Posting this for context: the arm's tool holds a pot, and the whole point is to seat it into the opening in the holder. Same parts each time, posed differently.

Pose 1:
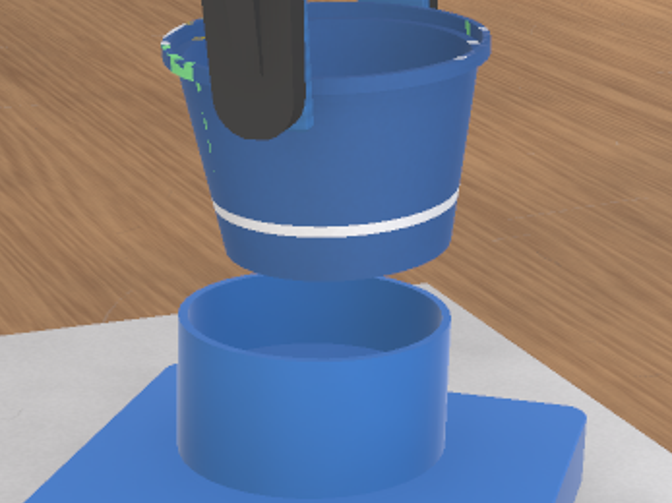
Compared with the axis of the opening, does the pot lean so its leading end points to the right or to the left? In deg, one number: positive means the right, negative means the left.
4.3
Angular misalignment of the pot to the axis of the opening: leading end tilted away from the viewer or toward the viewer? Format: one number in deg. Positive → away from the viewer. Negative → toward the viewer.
2.4
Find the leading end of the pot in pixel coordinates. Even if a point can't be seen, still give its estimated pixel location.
(339, 240)
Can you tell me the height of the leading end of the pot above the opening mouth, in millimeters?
12.1 mm

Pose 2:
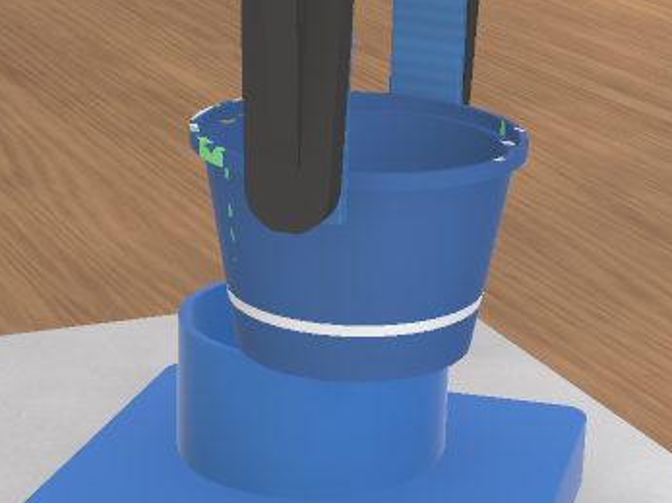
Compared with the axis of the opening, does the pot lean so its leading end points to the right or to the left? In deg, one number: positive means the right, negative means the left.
0.0
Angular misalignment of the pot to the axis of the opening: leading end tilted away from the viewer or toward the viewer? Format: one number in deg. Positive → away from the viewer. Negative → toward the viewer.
0.0
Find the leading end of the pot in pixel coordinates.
(355, 338)
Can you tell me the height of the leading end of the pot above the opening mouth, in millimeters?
2.6 mm

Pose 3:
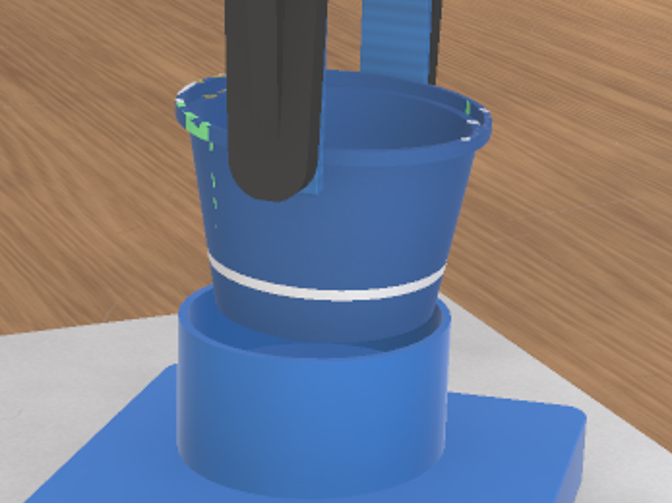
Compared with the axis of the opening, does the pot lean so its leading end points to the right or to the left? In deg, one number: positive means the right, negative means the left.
-1.4
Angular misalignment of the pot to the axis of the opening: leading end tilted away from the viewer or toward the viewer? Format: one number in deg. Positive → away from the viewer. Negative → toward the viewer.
1.4
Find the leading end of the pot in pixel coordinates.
(326, 301)
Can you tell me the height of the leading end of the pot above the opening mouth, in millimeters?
1.0 mm

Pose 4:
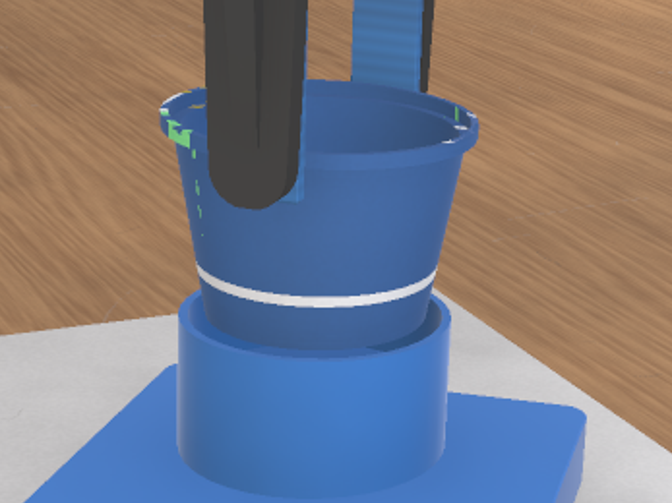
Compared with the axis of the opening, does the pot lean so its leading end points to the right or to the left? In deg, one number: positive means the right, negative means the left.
-0.2
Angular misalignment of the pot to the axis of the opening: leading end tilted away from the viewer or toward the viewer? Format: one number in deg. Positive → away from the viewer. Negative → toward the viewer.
0.0
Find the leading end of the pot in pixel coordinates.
(316, 311)
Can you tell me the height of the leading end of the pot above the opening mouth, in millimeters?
0.2 mm

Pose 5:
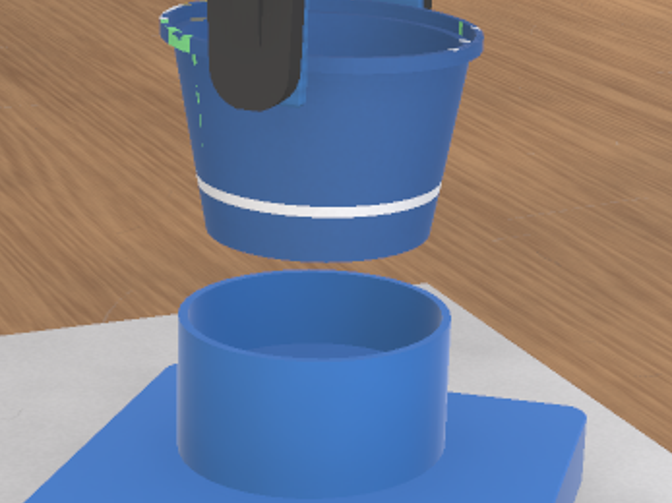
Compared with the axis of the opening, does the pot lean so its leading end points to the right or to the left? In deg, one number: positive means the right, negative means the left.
0.0
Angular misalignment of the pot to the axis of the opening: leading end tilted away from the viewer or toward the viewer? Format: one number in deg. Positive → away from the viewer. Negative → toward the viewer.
0.0
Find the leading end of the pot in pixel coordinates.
(319, 227)
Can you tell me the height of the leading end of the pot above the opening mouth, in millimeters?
12.6 mm

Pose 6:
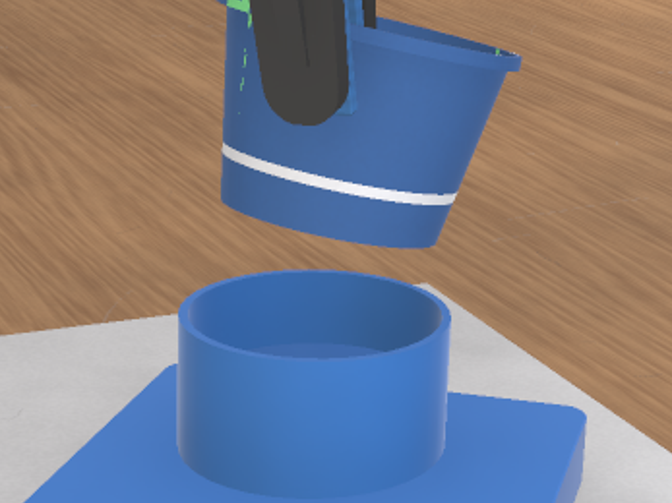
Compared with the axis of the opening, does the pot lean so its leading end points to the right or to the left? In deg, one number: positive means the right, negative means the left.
-10.3
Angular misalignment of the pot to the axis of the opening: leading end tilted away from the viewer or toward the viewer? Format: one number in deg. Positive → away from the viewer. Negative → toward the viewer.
-8.1
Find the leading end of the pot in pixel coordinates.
(330, 220)
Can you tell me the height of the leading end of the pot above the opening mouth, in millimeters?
12.6 mm

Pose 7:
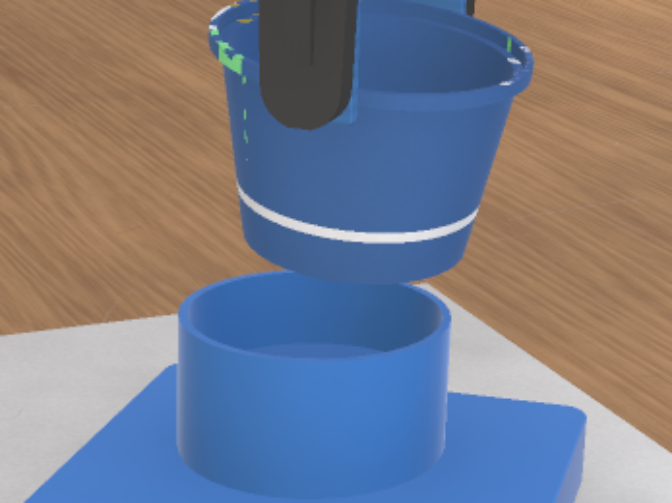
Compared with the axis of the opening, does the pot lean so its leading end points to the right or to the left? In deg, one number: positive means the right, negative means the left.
-3.2
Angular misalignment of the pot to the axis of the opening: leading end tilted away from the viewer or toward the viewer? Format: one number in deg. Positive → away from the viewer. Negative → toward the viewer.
6.2
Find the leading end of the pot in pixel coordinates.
(355, 236)
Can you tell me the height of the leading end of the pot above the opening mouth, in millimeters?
12.0 mm

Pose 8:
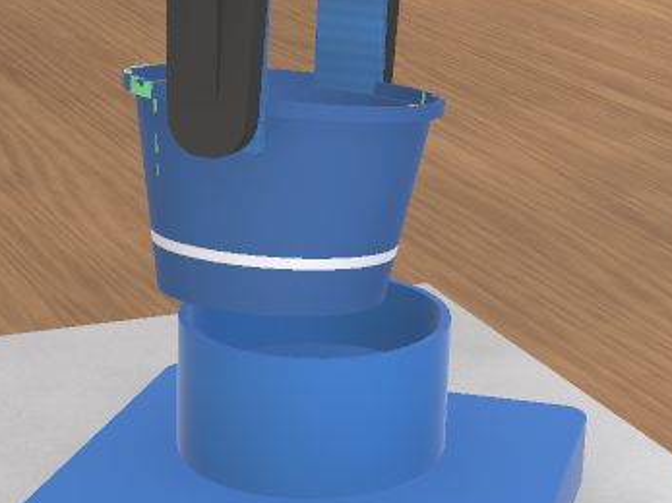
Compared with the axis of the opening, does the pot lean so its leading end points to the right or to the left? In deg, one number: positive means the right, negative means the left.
-2.9
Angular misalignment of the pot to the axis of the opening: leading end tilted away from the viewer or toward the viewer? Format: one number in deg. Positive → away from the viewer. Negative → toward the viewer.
-7.1
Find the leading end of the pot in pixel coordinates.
(272, 290)
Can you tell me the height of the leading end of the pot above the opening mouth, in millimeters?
4.2 mm
